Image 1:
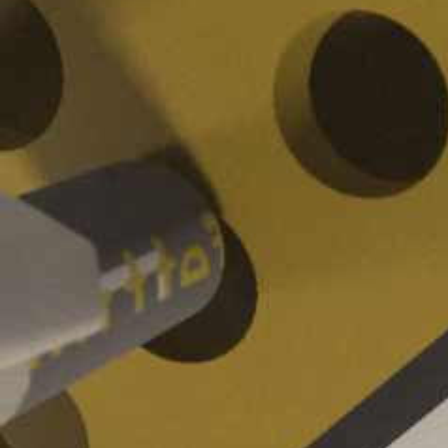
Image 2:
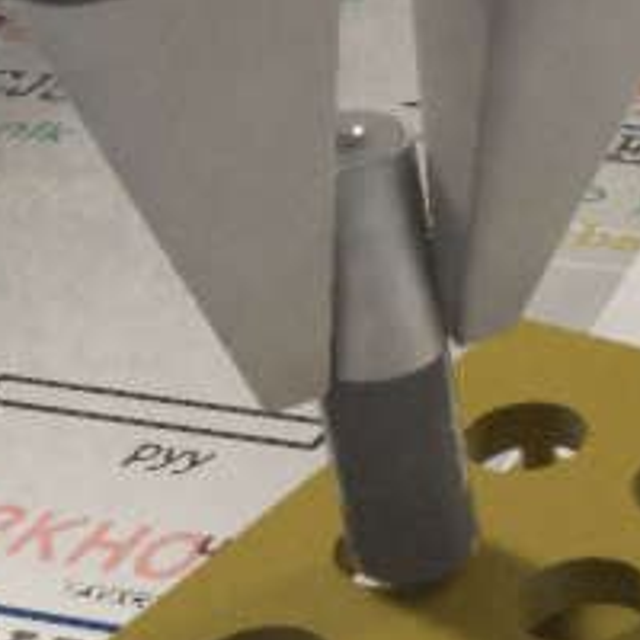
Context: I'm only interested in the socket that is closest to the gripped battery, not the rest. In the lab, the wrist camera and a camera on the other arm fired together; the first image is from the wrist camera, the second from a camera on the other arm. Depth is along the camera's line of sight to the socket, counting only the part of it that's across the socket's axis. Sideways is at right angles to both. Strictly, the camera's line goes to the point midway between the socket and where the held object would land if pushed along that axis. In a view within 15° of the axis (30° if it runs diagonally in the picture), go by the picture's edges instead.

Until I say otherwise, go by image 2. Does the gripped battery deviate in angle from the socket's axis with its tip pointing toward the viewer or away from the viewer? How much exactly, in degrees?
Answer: 0 deg
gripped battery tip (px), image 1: (148, 242)
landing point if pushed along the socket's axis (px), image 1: (160, 236)
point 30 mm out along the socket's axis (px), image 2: (358, 315)
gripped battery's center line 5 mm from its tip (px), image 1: (115, 257)
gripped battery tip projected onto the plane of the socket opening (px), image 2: (418, 561)
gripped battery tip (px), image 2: (416, 548)
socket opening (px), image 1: (175, 280)
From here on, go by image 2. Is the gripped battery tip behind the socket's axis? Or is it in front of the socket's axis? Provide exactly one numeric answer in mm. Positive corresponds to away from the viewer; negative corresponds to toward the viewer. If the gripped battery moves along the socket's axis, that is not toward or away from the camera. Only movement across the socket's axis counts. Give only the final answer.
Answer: -3.7
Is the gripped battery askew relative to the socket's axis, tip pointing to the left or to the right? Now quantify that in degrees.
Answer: 0 deg
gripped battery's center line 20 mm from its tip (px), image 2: (387, 397)
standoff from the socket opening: 1.8 mm
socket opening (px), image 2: (402, 544)
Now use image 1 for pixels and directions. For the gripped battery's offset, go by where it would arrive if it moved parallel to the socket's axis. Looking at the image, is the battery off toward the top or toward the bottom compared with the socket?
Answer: It's off toward the top of the image.
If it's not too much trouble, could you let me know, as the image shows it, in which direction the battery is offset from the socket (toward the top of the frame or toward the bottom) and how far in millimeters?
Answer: Toward the top of the frame, 3.9 mm
